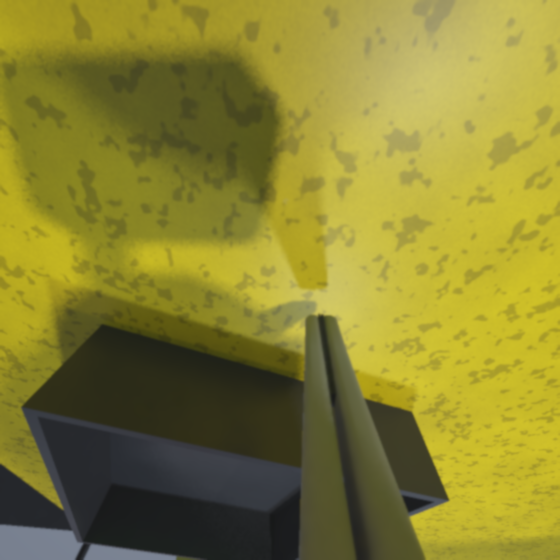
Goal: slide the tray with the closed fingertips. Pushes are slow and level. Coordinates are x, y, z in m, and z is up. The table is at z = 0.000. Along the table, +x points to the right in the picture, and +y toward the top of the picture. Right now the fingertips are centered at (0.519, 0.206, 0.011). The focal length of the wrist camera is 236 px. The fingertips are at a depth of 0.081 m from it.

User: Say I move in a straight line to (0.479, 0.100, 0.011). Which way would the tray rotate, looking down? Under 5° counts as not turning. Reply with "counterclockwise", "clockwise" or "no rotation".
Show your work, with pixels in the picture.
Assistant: The push goes from (320, 319) to (236, 452).
In the picture, it goes mostly down.
The center of mass is at (220, 473).
The push's line passes through the center of mass.
Pushing down, through the center of mass, slides it with almost no turn.
Answer: no rotation
